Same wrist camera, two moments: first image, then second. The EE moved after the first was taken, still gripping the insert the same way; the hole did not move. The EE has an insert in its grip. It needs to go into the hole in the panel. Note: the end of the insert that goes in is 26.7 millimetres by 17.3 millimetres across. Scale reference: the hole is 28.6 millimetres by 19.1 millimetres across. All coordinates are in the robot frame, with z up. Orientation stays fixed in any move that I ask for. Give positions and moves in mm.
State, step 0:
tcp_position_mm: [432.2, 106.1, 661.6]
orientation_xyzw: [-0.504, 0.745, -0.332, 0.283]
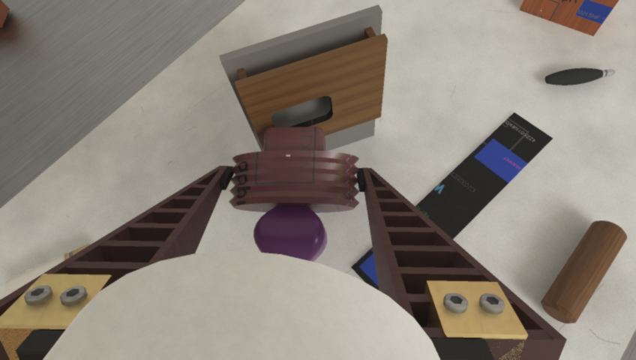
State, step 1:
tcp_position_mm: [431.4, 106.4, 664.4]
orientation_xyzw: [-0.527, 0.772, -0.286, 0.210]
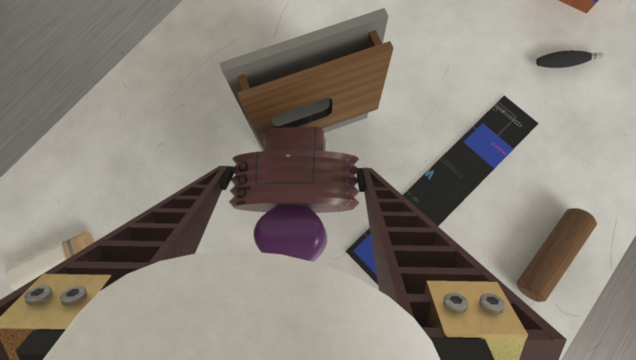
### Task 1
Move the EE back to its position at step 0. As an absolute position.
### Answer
[432.2, 106.1, 661.6]
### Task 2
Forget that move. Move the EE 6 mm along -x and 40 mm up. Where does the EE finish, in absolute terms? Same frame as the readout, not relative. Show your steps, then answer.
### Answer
Now at [431.4, 106.4, 664.4]
Move by [-6.0, 0.0, 40.0]
x: 431.4 - 6.0 = 425.4
y: 106.4 + 0.0 = 106.4
z: 664.4 + 40.0 = 704.4
So: [425.4, 106.4, 704.4]
